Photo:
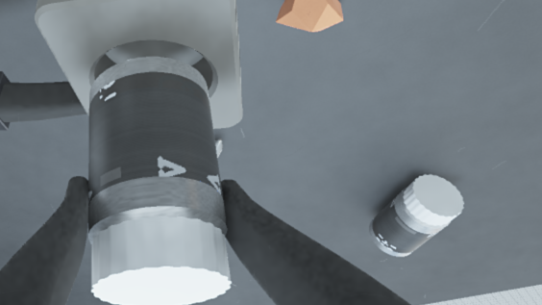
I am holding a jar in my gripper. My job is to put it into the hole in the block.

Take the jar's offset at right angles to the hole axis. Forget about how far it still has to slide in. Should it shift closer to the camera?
No

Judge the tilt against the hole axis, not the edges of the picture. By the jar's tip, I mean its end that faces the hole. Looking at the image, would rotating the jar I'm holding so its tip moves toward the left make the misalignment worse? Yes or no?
Yes

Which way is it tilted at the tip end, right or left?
left

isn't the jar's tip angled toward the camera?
no

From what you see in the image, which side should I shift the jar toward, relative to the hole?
The right

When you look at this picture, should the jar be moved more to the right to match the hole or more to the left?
right

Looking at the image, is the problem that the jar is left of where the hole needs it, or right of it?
It's left of it.
